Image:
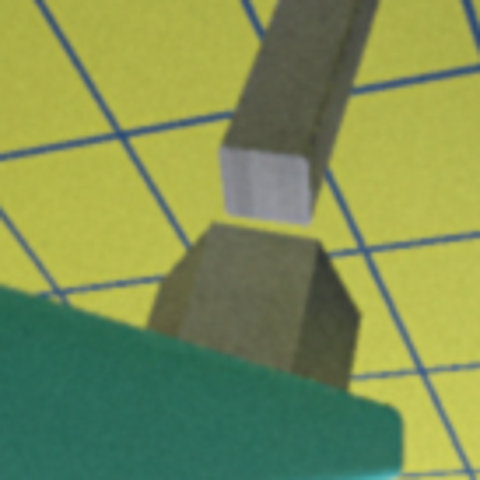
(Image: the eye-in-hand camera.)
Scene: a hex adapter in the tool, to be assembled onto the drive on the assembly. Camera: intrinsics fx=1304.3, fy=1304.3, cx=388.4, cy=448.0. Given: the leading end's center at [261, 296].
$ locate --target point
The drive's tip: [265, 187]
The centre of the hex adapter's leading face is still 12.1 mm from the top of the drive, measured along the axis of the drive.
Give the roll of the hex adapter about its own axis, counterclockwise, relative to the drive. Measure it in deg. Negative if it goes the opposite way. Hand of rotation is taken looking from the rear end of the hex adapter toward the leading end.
23
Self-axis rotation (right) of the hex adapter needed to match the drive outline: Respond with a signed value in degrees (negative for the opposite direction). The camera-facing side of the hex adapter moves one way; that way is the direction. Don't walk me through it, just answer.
23
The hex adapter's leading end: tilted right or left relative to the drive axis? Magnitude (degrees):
left, 3°
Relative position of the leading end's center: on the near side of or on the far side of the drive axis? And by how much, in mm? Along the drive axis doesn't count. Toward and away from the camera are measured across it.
far side, 3 mm
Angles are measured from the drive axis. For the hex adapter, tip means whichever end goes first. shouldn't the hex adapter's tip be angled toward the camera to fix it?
yes
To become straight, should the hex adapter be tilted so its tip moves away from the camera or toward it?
It should be tilted so its tip moves toward the camera.
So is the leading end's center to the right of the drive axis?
yes
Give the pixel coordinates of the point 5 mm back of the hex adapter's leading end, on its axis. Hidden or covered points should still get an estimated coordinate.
[253, 330]
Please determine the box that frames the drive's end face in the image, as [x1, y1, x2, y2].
[217, 146, 311, 226]
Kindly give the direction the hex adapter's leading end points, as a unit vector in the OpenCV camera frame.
[0.10, -0.75, 0.66]
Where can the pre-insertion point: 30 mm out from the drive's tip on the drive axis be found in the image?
[188, 404]
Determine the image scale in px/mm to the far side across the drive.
6.9
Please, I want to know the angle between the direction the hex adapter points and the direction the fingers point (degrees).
51°
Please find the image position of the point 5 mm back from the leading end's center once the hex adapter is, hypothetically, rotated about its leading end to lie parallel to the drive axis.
[249, 332]
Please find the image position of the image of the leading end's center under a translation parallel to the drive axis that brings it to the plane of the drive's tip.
[288, 216]
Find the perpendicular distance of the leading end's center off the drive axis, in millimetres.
4 mm
